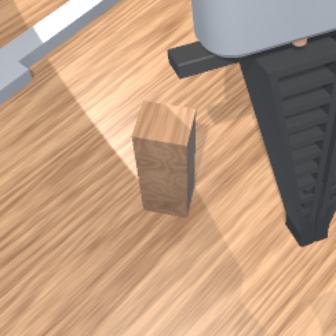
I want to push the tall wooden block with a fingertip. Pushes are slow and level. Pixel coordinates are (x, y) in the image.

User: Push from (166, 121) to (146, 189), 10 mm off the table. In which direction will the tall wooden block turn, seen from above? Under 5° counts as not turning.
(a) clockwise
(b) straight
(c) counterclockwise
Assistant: c
